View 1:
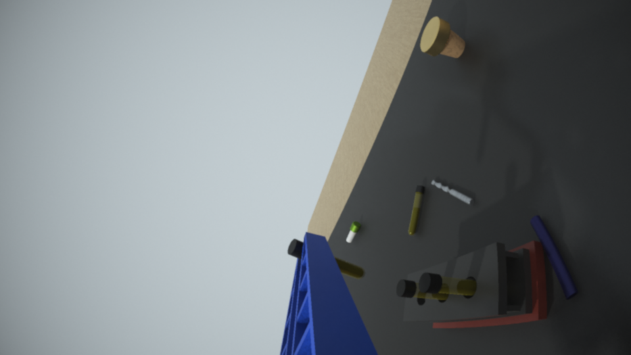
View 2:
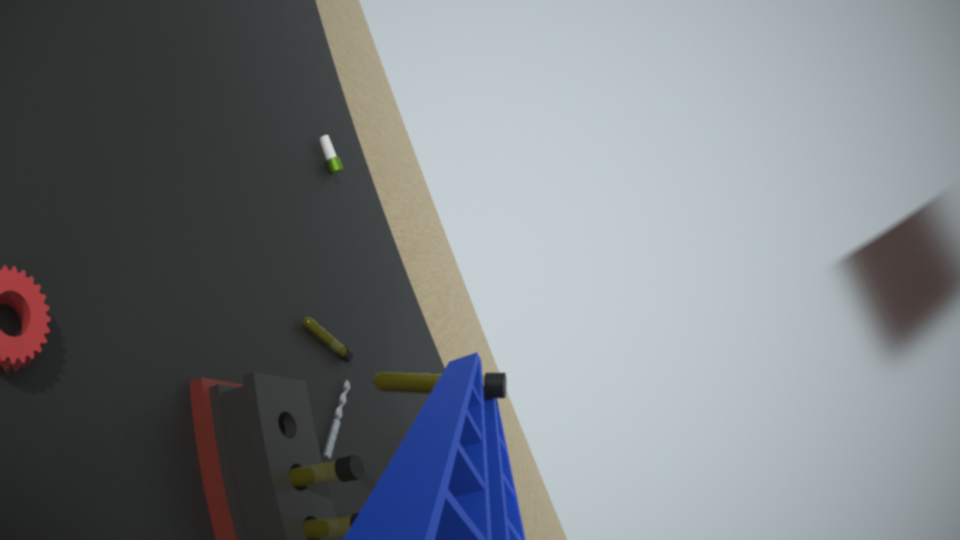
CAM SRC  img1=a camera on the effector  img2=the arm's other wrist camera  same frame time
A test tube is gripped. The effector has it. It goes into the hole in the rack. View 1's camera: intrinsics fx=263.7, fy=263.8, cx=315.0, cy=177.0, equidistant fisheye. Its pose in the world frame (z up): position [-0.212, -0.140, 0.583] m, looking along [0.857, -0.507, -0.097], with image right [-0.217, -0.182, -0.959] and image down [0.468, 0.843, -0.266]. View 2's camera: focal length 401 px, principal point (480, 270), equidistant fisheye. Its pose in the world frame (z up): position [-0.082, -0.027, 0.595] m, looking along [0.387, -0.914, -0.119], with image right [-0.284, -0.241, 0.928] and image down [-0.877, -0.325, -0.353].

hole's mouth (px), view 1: (421, 296)
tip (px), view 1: (363, 274)
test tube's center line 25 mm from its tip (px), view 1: (333, 263)
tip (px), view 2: (373, 381)
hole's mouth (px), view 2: (287, 424)
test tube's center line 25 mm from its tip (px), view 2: (431, 384)
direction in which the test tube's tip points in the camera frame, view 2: [-0.98, 0.04, 0.18]
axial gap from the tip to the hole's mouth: 40.6 mm
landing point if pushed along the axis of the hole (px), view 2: (299, 403)
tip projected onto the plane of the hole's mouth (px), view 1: (415, 282)

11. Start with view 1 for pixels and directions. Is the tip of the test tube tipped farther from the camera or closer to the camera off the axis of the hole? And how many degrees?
17 degrees farther

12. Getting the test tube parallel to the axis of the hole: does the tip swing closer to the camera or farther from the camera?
closer

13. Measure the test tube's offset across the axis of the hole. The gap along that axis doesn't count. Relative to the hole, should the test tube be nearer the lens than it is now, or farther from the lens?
Nearer

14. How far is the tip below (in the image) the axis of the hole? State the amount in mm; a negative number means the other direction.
-9.1

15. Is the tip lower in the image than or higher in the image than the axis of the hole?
higher

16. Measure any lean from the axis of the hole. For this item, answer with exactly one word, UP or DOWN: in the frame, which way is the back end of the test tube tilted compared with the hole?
UP

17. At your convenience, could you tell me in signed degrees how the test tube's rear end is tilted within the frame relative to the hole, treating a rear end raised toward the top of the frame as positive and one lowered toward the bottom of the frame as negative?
+7°
